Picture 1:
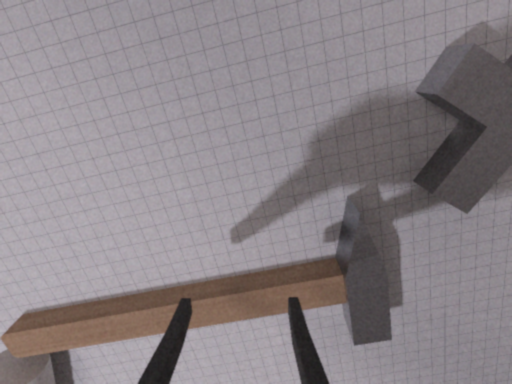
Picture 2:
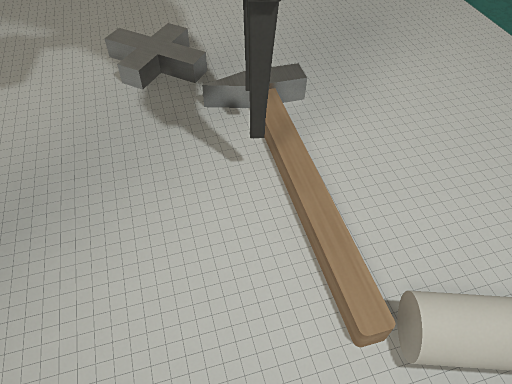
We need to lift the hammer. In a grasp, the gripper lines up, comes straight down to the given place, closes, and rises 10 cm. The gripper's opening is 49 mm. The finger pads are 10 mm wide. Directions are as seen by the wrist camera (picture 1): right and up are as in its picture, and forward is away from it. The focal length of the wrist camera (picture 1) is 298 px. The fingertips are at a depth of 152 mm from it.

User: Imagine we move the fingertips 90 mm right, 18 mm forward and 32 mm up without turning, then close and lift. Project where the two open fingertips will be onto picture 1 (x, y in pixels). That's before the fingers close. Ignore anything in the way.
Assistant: [356, 237] and [443, 236]

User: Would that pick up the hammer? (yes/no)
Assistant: no
